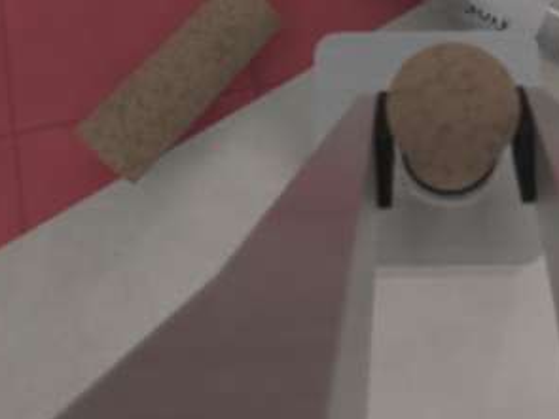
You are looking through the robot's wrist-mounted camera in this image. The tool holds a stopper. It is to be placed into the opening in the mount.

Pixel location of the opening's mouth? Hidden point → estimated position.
[449, 146]
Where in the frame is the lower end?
[449, 145]
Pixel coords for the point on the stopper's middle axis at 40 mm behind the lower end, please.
[452, 112]
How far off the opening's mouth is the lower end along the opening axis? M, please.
Can't tell exactly from nearly end-on: roughly 0.000 to 0.003 m. A side view would help.
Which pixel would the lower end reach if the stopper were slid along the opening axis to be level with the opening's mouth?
[449, 145]
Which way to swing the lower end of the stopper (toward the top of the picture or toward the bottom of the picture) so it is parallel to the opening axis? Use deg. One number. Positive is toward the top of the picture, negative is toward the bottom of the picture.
-2.2
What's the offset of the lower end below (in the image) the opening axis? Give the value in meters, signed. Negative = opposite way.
0.000
